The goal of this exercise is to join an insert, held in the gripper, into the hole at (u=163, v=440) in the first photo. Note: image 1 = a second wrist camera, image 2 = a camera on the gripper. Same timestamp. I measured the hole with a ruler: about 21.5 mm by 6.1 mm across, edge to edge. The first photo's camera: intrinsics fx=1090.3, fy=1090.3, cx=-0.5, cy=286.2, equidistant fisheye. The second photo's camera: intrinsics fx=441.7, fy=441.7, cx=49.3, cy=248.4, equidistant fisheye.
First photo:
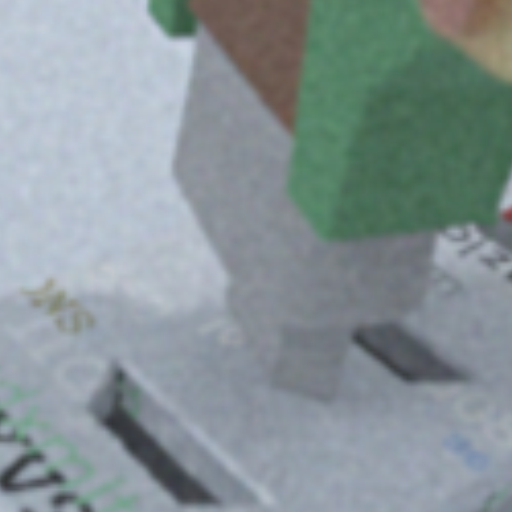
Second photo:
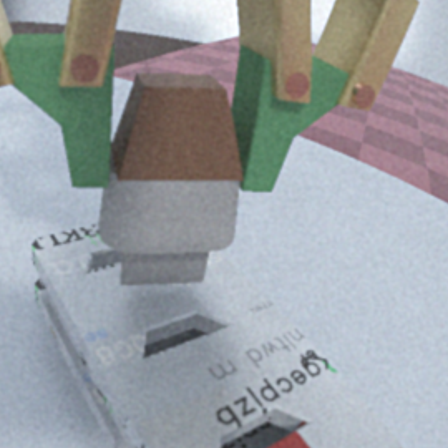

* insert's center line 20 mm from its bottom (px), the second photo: (169, 201)
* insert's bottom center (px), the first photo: (269, 340)
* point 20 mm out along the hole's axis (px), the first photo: (186, 254)
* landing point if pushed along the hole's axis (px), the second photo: (158, 287)
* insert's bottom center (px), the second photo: (160, 277)

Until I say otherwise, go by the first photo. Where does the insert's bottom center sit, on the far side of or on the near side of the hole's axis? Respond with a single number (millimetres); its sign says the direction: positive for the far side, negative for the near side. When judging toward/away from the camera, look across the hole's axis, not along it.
12

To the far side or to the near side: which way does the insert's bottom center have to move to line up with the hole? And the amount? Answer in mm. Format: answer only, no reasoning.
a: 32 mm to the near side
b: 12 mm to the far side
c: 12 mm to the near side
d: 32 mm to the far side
c
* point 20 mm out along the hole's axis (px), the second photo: (125, 184)
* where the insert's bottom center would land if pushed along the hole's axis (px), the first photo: (264, 364)
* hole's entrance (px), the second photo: (120, 254)
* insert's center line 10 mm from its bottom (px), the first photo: (287, 255)
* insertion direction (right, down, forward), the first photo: [0.01, 0.80, 0.60]

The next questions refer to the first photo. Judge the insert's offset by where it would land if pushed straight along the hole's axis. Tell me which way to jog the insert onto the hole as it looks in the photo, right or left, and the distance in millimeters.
Left, 8 millimeters
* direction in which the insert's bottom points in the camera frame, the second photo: [0.05, 0.80, 0.60]
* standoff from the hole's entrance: 3 mm

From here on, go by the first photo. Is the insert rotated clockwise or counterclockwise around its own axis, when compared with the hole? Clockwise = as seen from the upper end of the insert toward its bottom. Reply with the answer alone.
clockwise
